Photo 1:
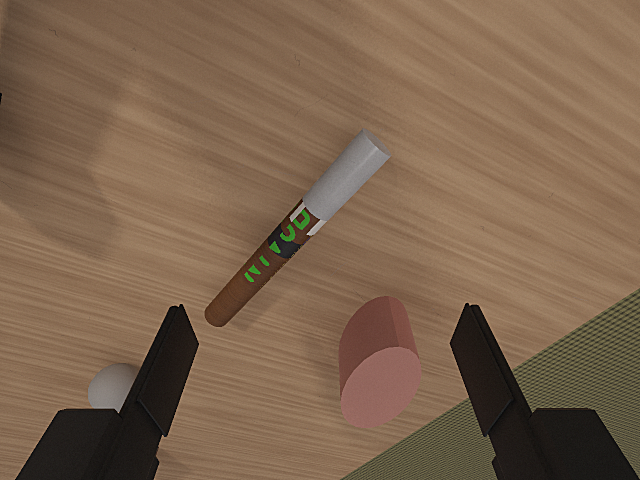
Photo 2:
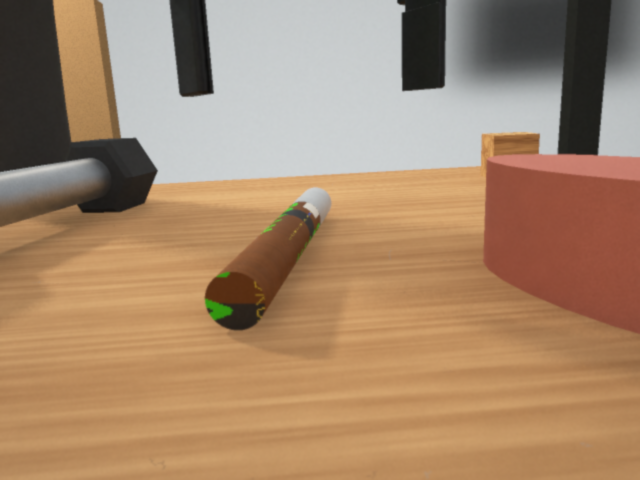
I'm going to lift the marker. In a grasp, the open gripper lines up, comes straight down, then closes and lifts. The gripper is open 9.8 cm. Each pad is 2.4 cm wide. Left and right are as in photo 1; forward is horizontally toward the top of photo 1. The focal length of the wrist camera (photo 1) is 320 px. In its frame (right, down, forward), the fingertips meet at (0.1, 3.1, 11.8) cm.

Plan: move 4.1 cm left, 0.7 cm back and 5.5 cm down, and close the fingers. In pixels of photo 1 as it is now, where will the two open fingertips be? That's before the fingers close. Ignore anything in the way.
(150, 245) and (338, 244)

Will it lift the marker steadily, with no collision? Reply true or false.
true
